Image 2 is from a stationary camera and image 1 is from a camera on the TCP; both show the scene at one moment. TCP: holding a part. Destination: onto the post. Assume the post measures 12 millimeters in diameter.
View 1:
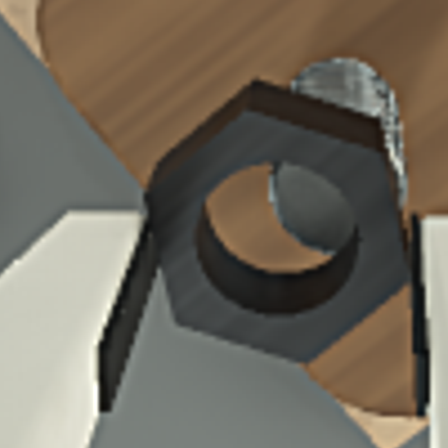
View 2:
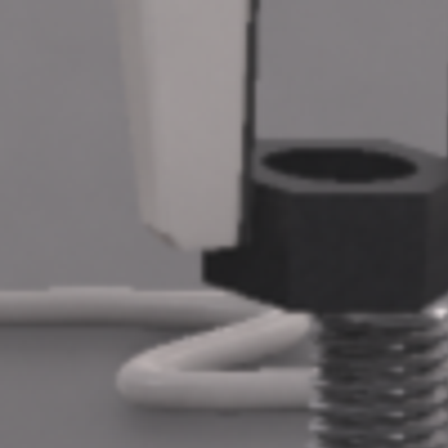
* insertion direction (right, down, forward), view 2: [-0.07, 0.97, 0.24]
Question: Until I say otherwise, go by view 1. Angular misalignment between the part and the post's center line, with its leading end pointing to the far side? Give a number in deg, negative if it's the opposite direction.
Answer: -3
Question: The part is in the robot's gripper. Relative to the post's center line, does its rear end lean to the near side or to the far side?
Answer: far side
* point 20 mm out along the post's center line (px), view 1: (337, 263)
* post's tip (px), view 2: (382, 301)
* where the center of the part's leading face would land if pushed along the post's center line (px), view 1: (284, 195)
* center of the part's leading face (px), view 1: (283, 200)
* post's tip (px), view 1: (338, 192)
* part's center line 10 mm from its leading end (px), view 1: (277, 240)
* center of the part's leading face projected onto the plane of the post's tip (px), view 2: (334, 305)
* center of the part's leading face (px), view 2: (335, 284)
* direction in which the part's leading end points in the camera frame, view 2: [-0.08, 0.95, 0.28]
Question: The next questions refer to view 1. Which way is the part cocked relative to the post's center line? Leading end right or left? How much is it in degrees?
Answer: right, 1°
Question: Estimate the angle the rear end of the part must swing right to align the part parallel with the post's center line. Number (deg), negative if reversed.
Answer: 1
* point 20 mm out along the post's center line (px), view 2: (390, 65)
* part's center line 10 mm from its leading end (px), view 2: (339, 167)
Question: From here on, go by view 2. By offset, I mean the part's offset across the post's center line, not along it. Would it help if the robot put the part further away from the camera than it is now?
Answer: Yes
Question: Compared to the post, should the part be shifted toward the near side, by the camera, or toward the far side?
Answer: Toward the far side, 2 mm.
